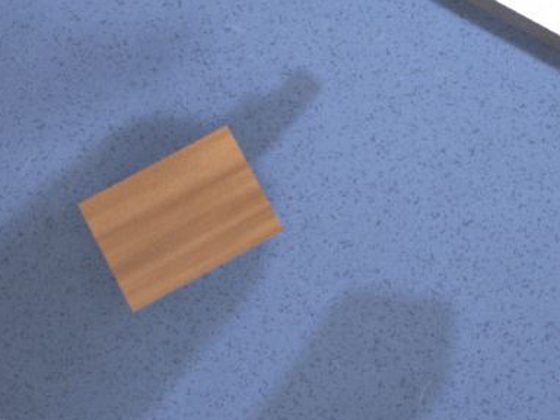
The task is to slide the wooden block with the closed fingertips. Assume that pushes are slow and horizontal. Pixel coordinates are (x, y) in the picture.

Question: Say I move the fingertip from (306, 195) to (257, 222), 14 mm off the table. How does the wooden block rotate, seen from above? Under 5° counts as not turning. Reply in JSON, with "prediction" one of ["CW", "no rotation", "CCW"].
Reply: {"prediction": "CW"}
